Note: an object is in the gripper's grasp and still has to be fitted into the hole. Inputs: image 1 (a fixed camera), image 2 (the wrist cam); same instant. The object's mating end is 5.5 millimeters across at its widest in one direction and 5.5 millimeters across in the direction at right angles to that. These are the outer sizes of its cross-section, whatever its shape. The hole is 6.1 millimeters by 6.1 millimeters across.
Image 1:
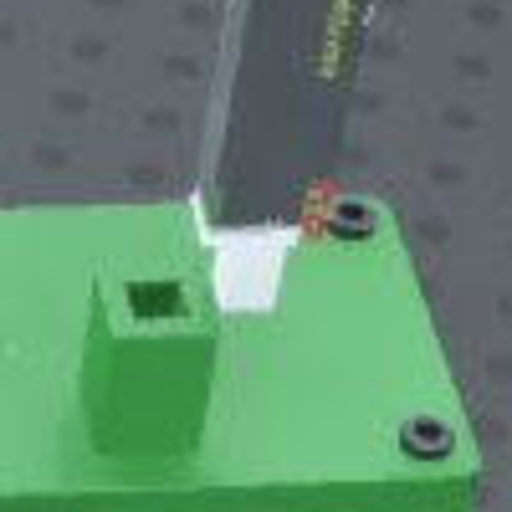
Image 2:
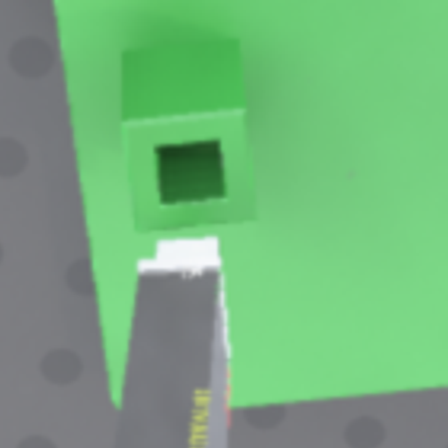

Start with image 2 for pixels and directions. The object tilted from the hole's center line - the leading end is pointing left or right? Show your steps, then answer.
Leading end at (191, 264)
20 mm back along its center line: (180, 376)
If it were straight, that would be at (196, 375)
The difference has a component of 16.3 px left
At about 11.62 px/mm, that's 16.3 / 11.62 = 1.4 mm
Its tail end leans asin(1.4 / 20) = 4° that way, so its leading end points right
So: Right
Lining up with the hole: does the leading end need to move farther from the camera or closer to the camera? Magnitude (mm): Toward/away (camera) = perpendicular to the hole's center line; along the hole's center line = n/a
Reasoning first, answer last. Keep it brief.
Image 2: leading end at (191, 264), hole at (190, 173)
Image 1: leading end at (242, 293), hole at (157, 299)
Let g be the gap along the axis, d the offset away from image 2's camera, and s the offset to the right in image 2
s ≈ -0.3 mm
In image 2 it looks 8.5 mm out along the axis: 0.44 g + 0.9 d = 8.5
In image 1 it looks 1.9 mm out along the axis: 0.79 g + 0.13 d + 0.6 s = 1.9
Solving: g = 1.2 mm, d = 8.9 mm
So: 8.9 mm closer
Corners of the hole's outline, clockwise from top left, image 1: (124, 282), (180, 280), (190, 316), (134, 318)
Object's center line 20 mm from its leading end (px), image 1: (270, 148)
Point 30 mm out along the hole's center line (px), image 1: (193, 66)
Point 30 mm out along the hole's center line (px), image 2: (198, 338)
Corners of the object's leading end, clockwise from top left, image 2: (159, 240), (218, 237), (223, 289), (164, 292)
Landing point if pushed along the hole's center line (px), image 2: (191, 259)
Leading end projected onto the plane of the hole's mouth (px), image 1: (240, 301)
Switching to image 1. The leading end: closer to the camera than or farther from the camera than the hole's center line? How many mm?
1.7 mm farther
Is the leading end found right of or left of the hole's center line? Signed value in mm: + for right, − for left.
8.8
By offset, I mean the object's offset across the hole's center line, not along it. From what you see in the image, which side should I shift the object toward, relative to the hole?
The left
